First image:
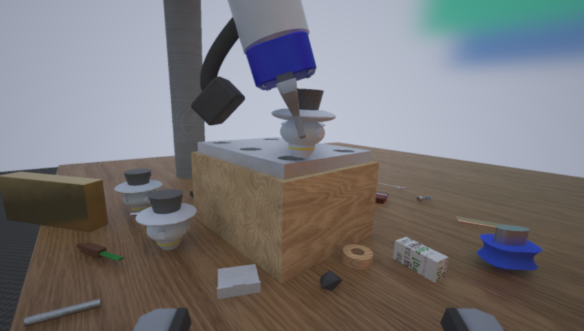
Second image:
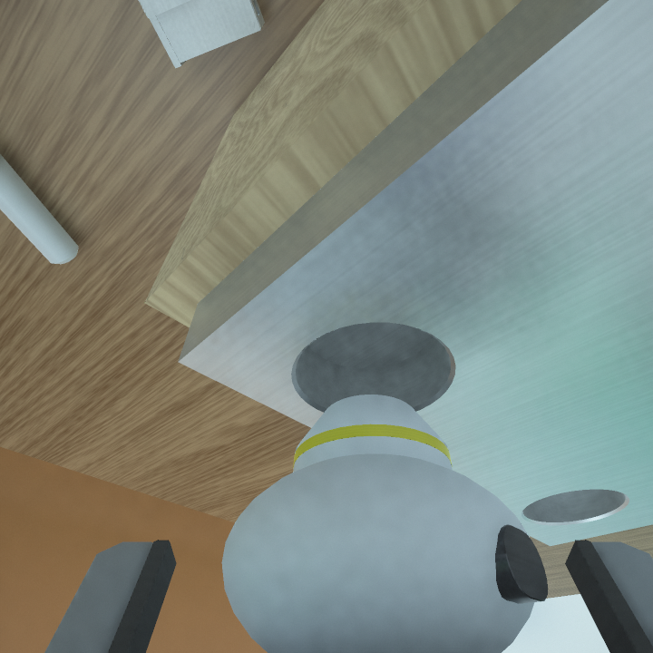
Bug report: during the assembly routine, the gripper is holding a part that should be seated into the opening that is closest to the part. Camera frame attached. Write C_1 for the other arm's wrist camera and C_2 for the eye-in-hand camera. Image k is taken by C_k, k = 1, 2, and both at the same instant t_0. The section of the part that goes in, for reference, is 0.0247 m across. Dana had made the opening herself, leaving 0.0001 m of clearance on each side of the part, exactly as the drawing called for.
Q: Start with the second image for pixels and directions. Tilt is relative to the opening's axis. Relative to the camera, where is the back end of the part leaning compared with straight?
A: Away from the camera
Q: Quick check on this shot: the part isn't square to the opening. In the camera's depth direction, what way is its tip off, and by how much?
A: Toward the camera, 2°
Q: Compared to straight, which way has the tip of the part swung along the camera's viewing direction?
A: Toward the camera
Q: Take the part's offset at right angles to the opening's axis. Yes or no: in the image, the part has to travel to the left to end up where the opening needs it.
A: No
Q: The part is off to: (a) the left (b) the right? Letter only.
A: a
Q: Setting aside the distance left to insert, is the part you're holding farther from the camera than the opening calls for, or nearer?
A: Farther
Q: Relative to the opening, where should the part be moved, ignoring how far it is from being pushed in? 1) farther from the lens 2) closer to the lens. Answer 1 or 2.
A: 2
